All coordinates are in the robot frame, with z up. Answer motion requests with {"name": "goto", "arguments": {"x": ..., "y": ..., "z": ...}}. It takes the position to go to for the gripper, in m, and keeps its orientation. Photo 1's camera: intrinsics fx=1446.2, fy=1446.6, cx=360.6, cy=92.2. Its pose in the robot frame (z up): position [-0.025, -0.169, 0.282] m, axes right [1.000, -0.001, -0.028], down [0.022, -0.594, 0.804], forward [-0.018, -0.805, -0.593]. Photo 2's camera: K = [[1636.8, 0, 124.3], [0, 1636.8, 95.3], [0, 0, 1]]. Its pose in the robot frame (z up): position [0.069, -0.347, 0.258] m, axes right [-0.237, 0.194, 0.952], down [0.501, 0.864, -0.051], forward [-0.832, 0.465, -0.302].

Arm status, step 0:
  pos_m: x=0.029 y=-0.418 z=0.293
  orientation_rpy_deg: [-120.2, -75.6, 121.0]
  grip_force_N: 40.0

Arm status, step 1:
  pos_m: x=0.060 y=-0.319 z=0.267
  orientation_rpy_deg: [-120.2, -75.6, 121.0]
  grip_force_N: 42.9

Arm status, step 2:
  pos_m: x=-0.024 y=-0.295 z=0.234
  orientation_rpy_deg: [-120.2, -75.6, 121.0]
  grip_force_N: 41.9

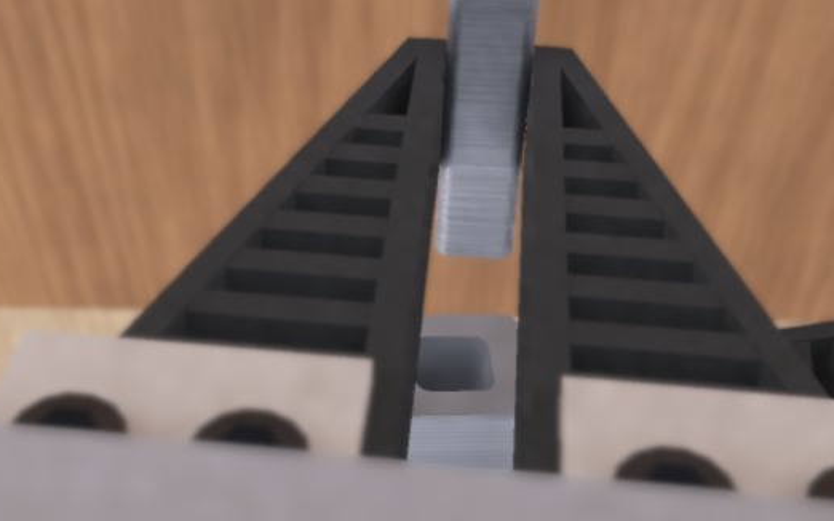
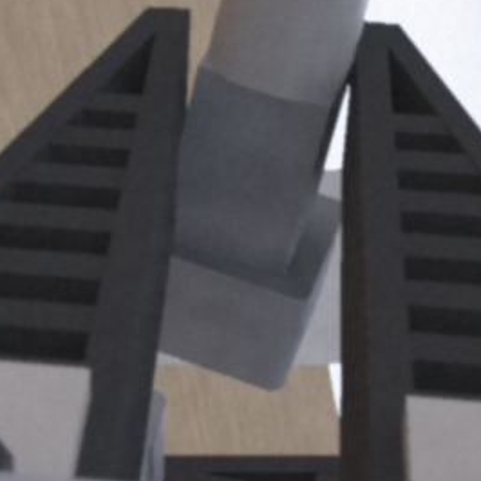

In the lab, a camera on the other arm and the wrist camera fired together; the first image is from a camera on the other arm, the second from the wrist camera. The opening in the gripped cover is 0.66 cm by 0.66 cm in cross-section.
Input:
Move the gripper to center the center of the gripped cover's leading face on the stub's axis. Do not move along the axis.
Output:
{"name": "goto", "arguments": {"x": -0.023, "y": -0.296, "z": 0.228}}
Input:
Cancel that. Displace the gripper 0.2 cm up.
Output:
{"name": "goto", "arguments": {"x": -0.024, "y": -0.295, "z": 0.236}}
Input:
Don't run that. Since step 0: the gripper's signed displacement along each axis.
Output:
x=-0.053 y=0.123 z=-0.059
